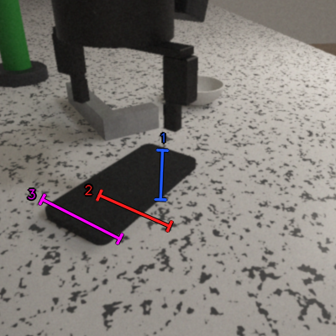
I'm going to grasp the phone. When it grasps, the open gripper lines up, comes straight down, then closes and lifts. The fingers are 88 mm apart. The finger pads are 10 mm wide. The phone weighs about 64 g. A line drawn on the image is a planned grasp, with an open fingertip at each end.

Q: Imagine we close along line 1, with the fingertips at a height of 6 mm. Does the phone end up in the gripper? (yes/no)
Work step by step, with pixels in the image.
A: Open fingertips: [162, 150] and [160, 199]
Way in: a finger hits the phone at [158, 148].
Answer: no
